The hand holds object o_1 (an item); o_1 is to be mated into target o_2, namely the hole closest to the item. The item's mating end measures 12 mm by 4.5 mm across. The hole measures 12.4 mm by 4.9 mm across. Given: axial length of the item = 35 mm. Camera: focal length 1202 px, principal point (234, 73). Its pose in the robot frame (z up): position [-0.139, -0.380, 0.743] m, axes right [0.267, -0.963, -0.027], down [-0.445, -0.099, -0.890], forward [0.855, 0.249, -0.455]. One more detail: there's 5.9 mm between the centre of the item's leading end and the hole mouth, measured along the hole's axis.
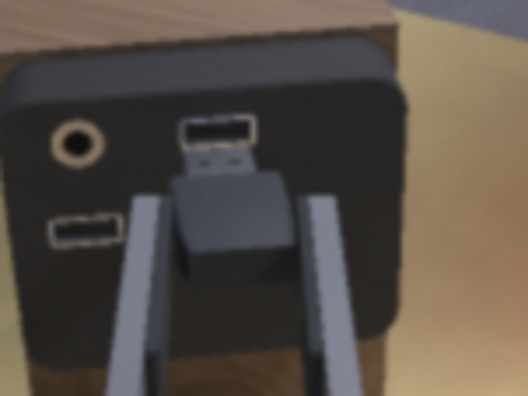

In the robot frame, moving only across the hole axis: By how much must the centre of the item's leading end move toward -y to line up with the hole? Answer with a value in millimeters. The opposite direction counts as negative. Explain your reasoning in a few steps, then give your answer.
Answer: Move to the right ≈ 1.3 mm, along [0.37, -0.92, 0.14]
Move further from the camera ≈ -1.8 mm, along [0.05, -0.13, -0.99]
y: 1.3 × -0.92 + -1.8 × -0.13 = -1.0 mm
Final answer: 1.0

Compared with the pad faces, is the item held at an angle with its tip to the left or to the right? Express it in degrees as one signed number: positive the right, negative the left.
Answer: -8

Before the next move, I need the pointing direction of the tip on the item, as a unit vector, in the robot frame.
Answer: [0.92, 0.39, -0.05]

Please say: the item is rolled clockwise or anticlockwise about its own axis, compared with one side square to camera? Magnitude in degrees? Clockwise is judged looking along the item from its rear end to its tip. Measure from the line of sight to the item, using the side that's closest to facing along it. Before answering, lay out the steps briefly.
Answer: Across its tip, its midline runs from (182, 161) to (249, 156)
Square to the camera, that would run from (183, 167) to (248, 150)
So it's rolled about 12° clockwise
Final answer: 12° clockwise

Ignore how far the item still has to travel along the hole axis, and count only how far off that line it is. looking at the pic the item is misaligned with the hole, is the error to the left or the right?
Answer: to the left

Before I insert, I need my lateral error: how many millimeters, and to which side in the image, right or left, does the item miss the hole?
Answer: 1.3 mm, left

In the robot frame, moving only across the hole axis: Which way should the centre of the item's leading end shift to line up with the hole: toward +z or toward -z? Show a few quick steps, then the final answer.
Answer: Move to the right ≈ 1.3 mm, along [0.37, -0.92, 0.14]
Move further from the camera ≈ -1.8 mm, along [0.05, -0.13, -0.99]
z: 1.3 × 0.14 + -1.8 × -0.99 = 2.0 mm
Final answer: +z

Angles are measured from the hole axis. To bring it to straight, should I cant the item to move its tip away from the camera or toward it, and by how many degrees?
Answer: Tip toward the camera, 2°

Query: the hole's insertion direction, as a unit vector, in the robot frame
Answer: [0.93, 0.38, 0.00]

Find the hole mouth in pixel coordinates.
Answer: (217, 132)

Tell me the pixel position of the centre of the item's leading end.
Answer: (215, 159)

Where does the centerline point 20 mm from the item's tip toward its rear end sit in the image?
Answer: (230, 216)

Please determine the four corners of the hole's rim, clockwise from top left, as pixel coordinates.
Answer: (183, 123), (251, 118), (251, 141), (184, 146)

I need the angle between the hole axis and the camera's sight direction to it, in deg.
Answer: 30

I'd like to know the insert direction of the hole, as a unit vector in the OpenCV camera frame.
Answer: [-0.12, -0.45, 0.89]

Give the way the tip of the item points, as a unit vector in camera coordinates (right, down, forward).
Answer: [-0.13, -0.41, 0.90]

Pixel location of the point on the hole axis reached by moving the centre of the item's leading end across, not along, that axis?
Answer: (221, 149)

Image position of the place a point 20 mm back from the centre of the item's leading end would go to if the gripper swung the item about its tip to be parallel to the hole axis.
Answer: (228, 221)
